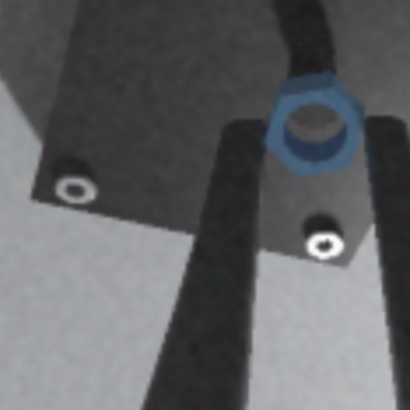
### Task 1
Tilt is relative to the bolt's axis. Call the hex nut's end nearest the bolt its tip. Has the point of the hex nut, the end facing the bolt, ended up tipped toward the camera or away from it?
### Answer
Away from it
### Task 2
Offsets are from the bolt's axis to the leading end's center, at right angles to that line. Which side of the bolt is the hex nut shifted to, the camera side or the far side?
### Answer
The camera side, 2 mm.
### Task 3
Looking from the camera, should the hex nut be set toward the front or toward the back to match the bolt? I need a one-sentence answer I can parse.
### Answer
It should be set toward the back.
